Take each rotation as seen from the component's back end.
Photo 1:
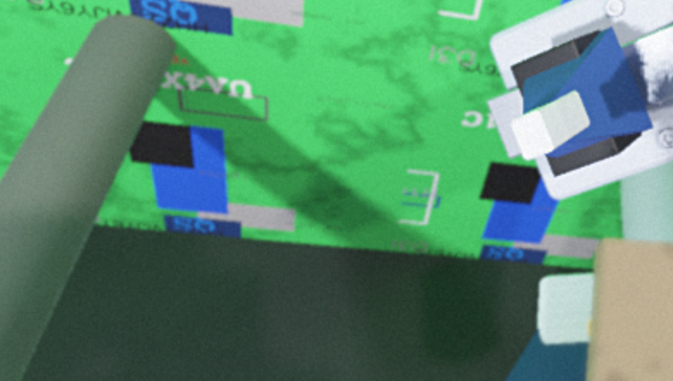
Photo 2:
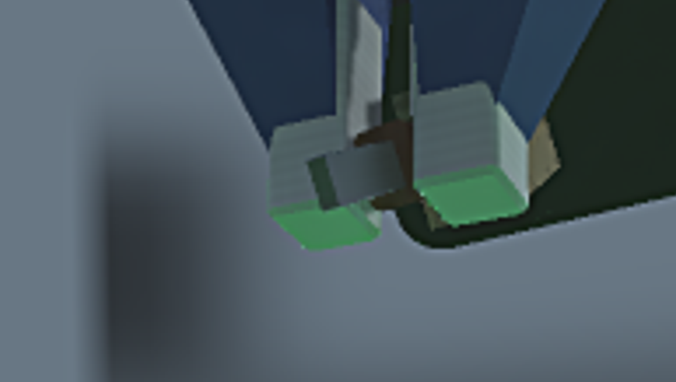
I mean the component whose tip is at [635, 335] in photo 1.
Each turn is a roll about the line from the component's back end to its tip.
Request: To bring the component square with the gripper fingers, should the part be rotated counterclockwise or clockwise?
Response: Counterclockwise
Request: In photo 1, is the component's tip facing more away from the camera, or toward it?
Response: Away
